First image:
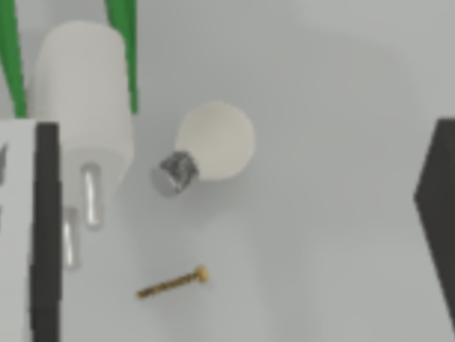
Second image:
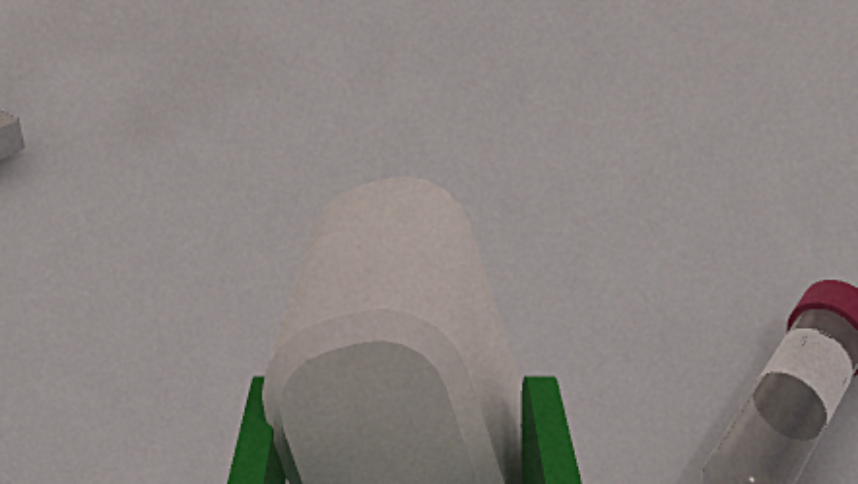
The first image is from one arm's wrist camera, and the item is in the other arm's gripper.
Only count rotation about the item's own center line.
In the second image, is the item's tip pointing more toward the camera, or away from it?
away
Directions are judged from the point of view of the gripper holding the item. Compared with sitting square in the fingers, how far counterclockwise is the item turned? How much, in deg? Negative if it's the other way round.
17.4
